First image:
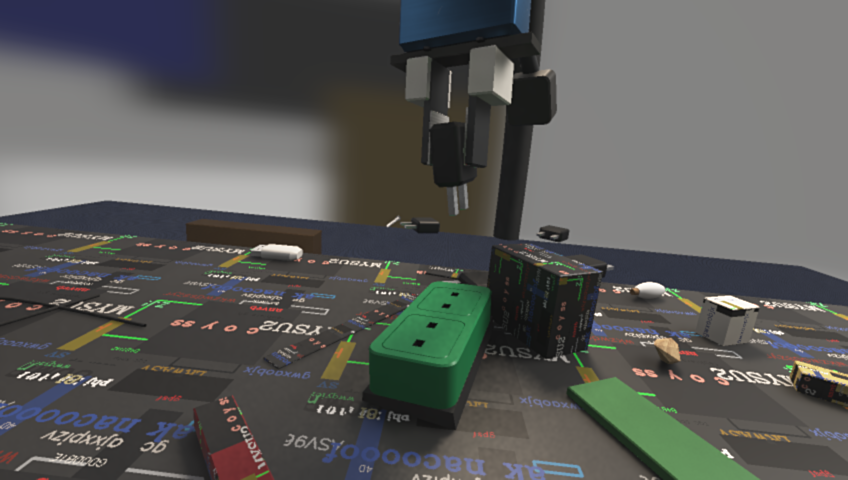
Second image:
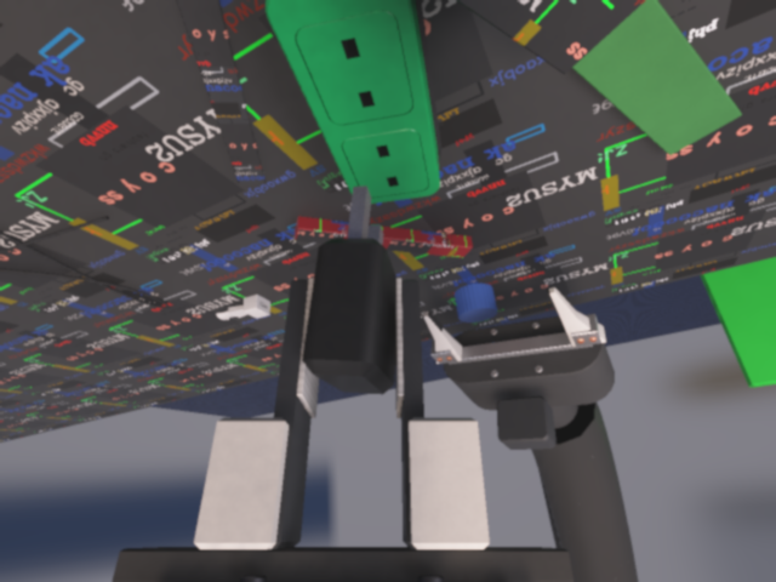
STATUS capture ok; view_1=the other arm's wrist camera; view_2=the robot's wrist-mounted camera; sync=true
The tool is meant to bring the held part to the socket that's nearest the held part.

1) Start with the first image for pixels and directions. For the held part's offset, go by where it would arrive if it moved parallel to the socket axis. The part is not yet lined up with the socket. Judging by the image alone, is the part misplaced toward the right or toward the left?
Toward the right

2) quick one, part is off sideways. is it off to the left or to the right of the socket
to the right

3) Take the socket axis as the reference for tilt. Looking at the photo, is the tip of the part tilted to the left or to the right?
To the right.

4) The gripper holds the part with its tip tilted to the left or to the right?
The tip is tilted to the right.

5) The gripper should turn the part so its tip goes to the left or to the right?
So the tip goes to the left.

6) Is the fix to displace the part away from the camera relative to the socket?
Yes

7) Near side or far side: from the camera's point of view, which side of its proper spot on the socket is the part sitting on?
Near side
